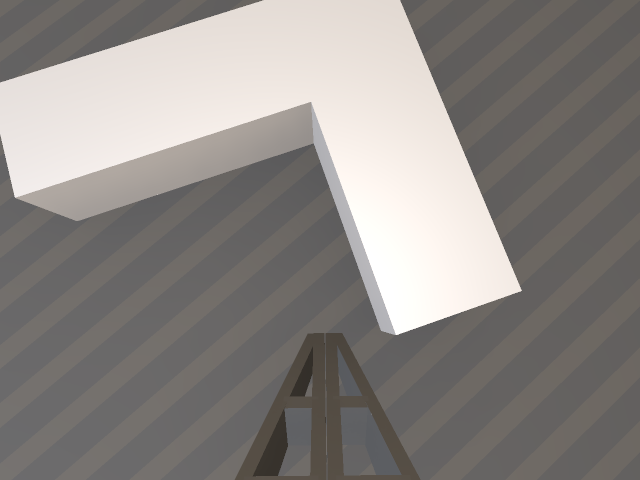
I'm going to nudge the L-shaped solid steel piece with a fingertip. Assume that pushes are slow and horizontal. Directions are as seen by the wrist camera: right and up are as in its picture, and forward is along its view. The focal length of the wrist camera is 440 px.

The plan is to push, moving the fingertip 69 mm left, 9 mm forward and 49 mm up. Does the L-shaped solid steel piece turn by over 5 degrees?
Yes
